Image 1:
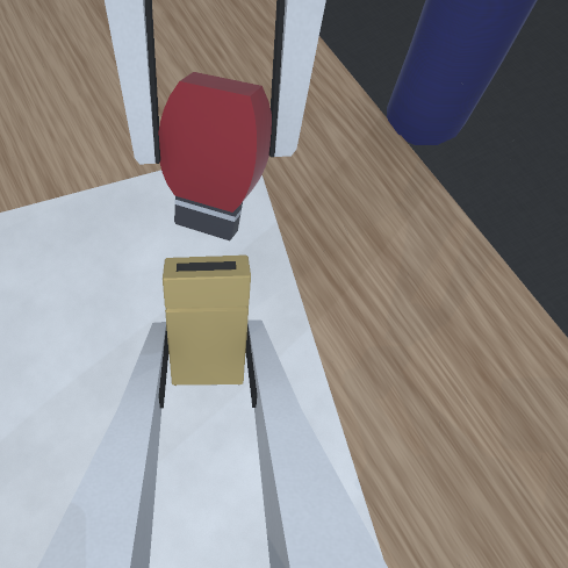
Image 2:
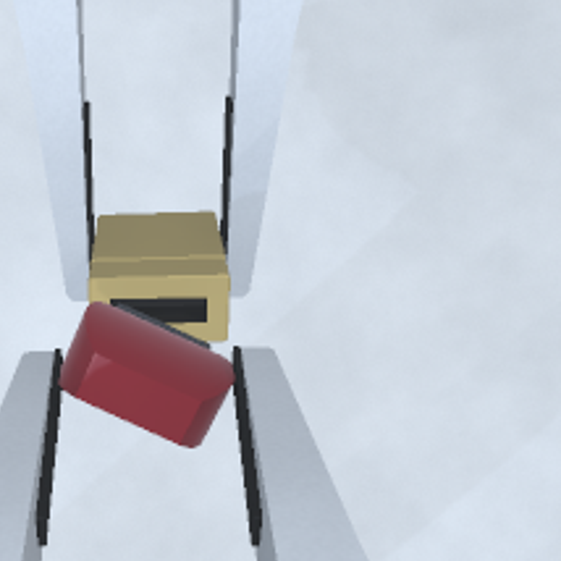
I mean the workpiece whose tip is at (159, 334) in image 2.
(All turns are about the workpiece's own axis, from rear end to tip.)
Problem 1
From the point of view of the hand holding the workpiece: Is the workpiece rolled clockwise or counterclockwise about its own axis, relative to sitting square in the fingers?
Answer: clockwise
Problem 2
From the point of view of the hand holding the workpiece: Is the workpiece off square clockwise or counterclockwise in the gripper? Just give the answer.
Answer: clockwise
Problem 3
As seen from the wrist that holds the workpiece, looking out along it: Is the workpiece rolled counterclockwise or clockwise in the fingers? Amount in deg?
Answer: clockwise, 25°
